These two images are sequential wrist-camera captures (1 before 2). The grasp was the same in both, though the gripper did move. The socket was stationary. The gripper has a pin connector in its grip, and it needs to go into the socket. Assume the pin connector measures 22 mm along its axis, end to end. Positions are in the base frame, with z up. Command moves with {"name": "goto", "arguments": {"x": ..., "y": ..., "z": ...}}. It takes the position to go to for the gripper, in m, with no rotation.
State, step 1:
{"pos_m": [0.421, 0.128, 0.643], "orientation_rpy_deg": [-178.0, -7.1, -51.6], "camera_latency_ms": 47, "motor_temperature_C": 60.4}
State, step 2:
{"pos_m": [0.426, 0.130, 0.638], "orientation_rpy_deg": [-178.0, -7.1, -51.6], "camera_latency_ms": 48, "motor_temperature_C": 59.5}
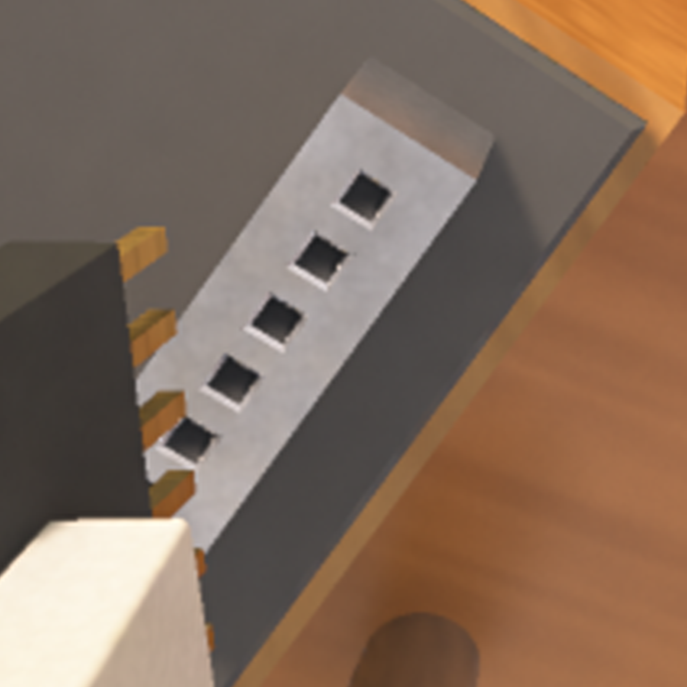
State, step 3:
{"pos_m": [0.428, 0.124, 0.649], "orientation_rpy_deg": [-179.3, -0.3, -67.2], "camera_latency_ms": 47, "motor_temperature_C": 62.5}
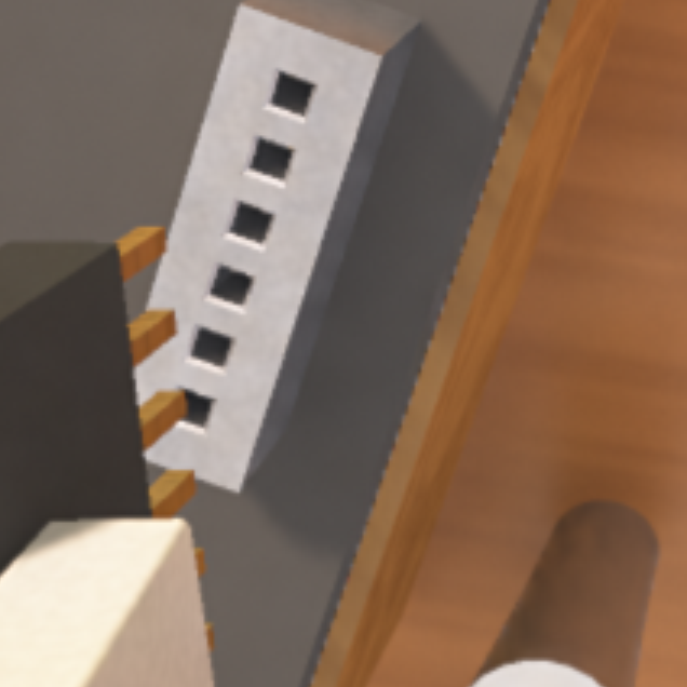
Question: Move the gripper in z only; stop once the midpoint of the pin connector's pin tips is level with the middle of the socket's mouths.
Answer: {"name": "goto", "arguments": {"x": 0.428, "y": 0.124, "z": 0.629}}
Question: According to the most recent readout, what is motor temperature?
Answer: 62.5 C
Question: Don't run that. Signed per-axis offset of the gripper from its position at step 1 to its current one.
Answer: [0.007, -0.004, 0.006]
